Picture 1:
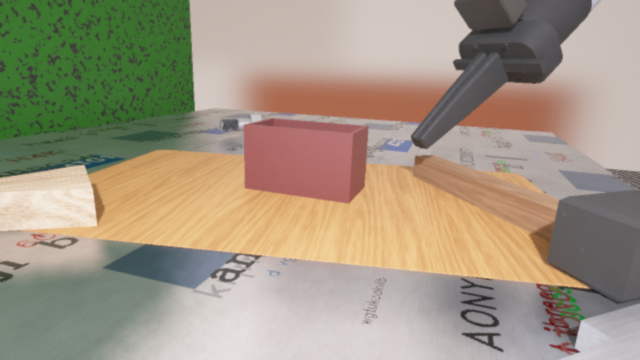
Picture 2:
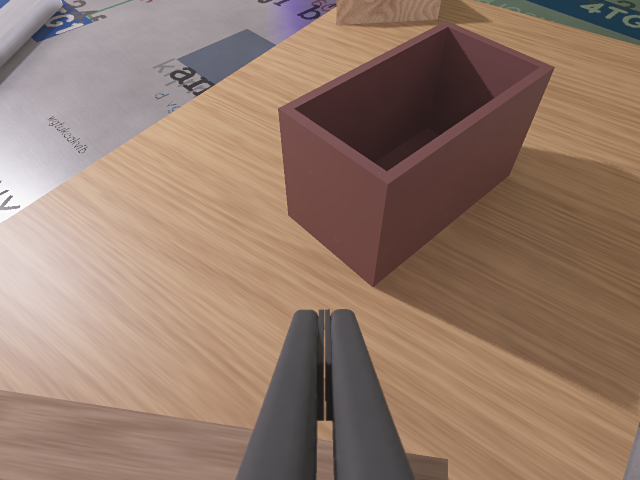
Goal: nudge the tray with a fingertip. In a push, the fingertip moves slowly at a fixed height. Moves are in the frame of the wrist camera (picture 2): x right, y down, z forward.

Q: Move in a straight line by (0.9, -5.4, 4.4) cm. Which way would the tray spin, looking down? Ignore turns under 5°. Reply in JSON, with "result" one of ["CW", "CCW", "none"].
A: {"result": "CW"}

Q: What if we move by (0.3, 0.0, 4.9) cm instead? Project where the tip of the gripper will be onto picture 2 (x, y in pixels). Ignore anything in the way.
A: (331, 305)

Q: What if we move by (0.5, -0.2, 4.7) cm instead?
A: (336, 300)
